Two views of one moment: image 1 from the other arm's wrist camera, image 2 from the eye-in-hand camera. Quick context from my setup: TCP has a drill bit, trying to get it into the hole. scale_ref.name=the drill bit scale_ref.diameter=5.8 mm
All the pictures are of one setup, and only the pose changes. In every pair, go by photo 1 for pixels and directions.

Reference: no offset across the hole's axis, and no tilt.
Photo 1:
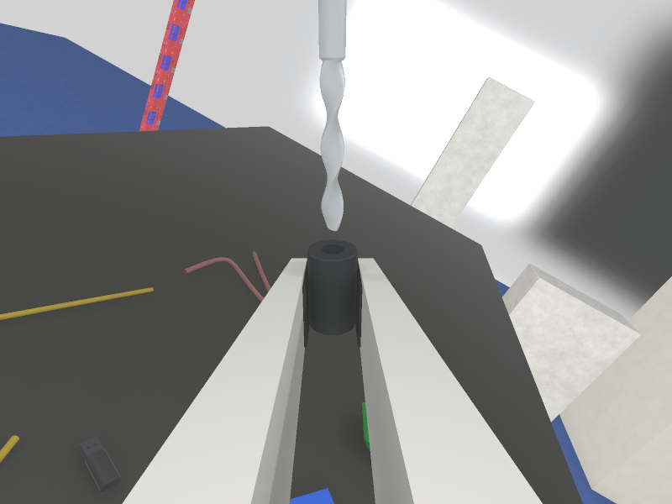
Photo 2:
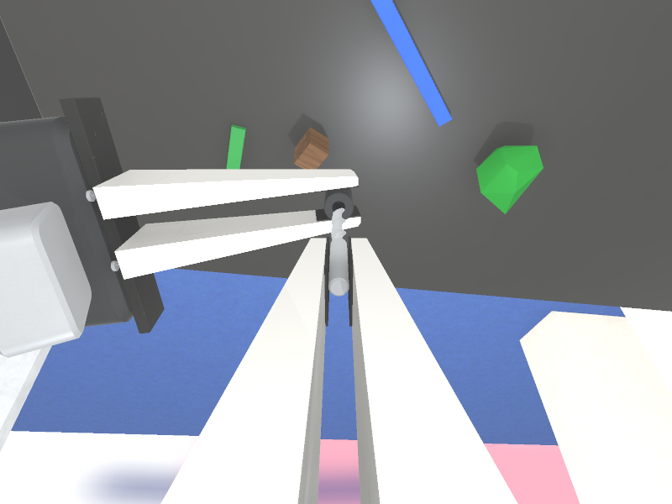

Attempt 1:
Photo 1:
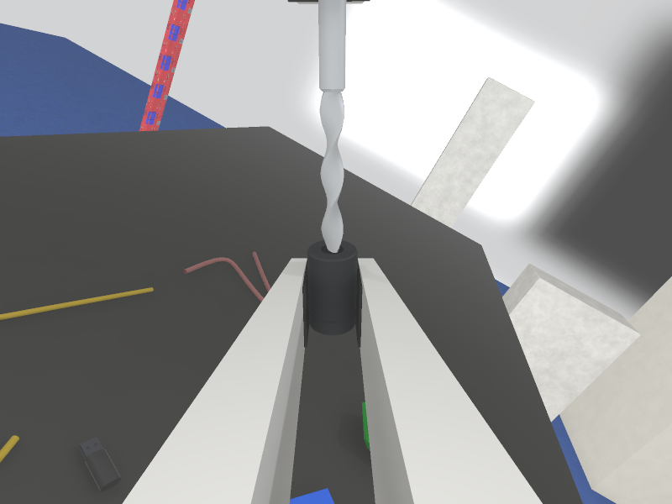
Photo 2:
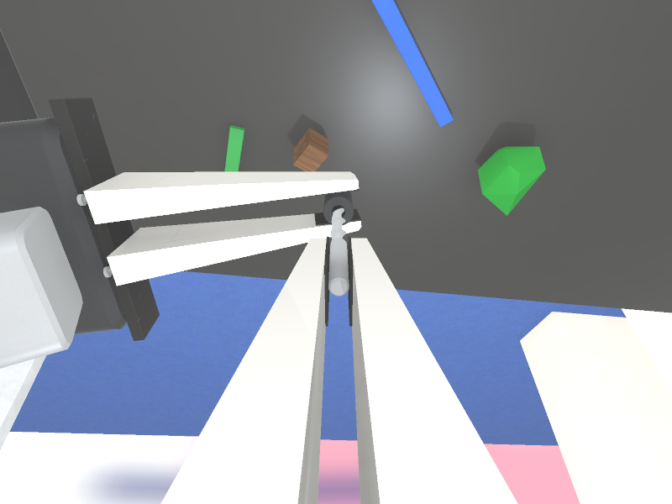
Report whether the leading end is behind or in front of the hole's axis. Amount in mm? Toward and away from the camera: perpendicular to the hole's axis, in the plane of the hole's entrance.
0.0 mm

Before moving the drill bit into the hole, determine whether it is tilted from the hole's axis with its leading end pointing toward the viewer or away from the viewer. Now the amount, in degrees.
0°

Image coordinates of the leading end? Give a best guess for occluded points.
(332, 248)

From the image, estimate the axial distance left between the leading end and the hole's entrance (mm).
0.2

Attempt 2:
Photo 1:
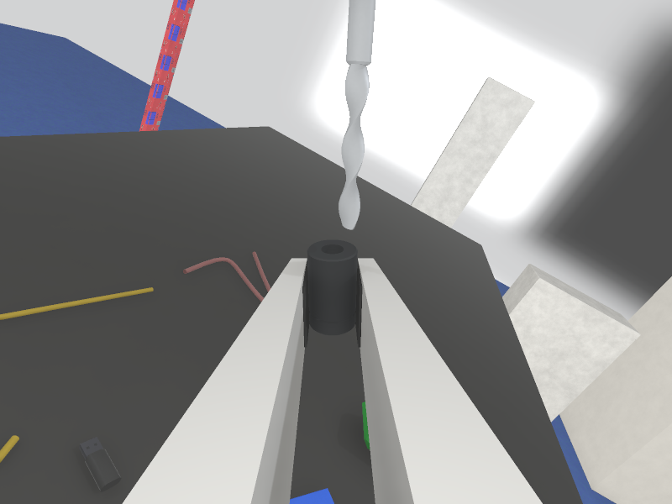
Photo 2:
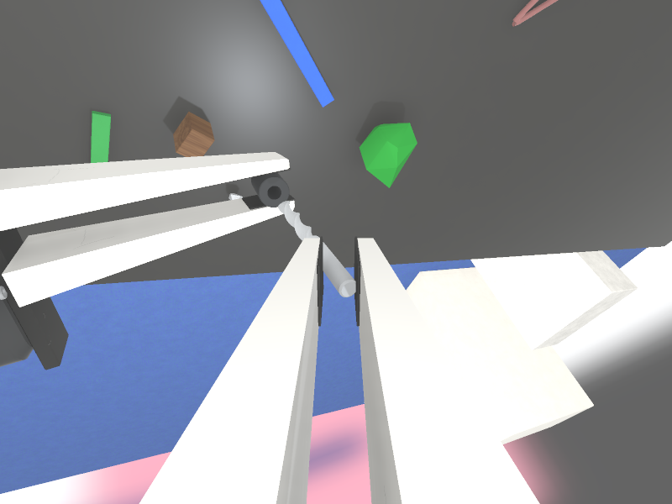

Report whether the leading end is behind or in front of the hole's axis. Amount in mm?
2.5 mm behind

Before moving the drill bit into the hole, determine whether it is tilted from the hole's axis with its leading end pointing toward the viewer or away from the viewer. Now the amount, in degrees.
2° toward

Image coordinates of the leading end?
(348, 226)

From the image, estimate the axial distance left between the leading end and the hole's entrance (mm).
5.7

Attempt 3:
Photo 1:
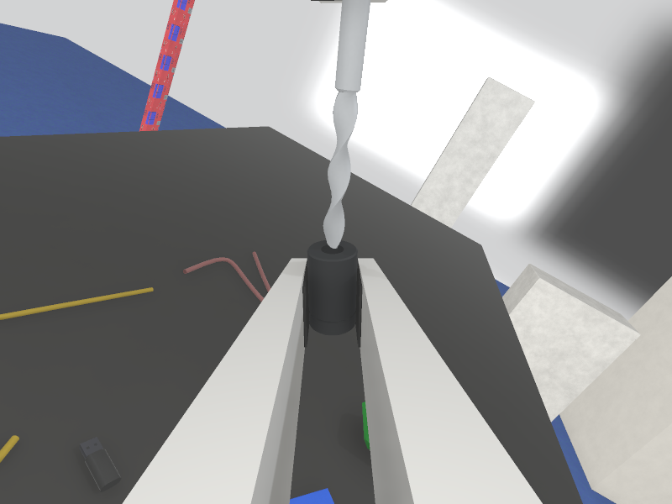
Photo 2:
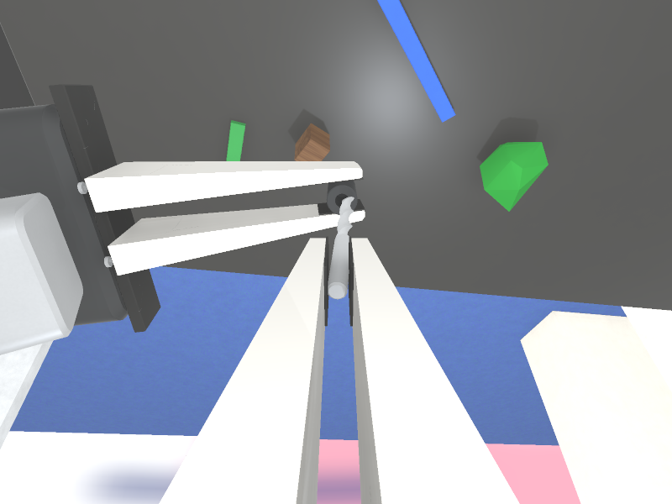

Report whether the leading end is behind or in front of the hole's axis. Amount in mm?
2.6 mm behind

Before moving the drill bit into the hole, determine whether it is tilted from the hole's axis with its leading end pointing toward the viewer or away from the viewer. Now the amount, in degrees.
4° away

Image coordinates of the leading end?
(332, 243)

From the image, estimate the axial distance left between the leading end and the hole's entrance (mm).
0.4

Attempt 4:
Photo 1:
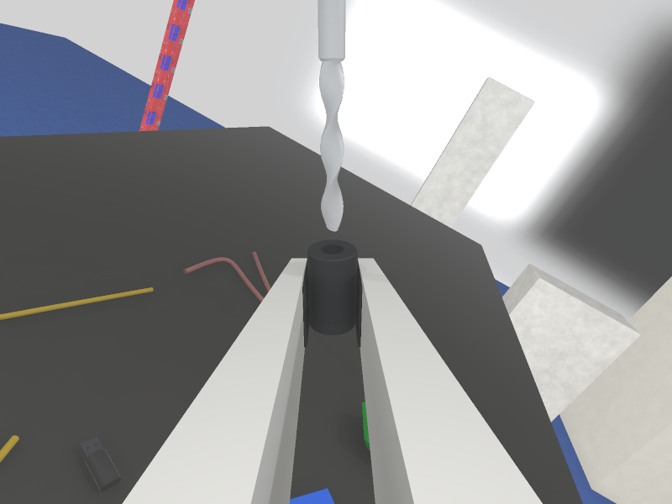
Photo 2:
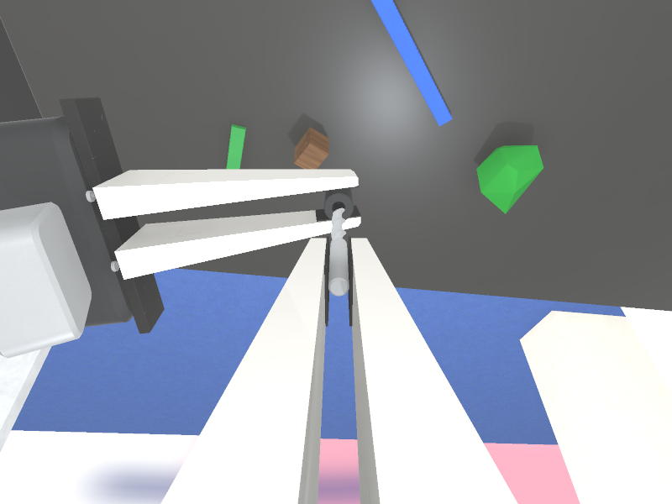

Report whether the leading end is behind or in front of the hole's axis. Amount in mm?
0.0 mm

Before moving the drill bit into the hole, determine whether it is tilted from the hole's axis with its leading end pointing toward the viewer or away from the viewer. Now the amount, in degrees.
0°

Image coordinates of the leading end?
(332, 227)

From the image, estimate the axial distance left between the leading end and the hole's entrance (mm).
6.2

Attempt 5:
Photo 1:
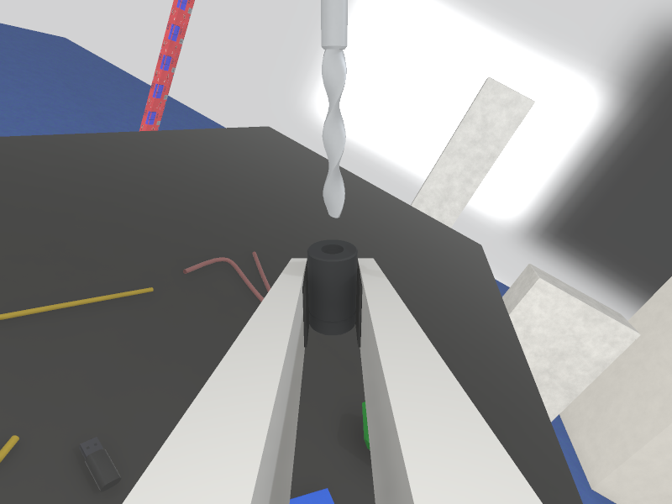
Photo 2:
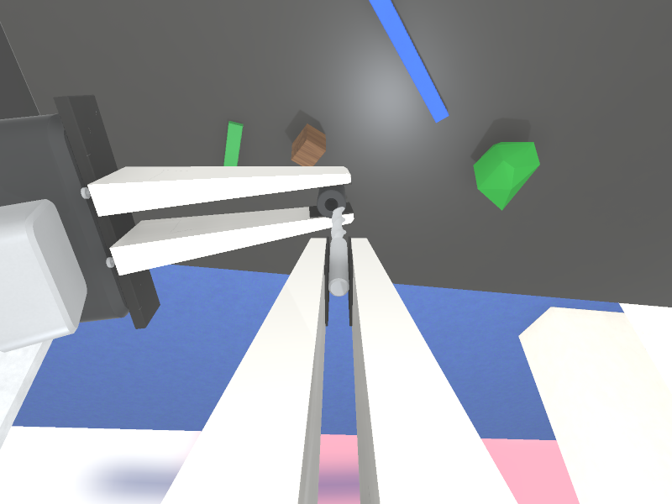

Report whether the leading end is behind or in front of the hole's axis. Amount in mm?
3.4 mm behind

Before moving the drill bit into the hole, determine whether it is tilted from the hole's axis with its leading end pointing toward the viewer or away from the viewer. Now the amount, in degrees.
0°

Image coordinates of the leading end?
(333, 214)

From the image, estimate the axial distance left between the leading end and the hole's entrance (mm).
8.7
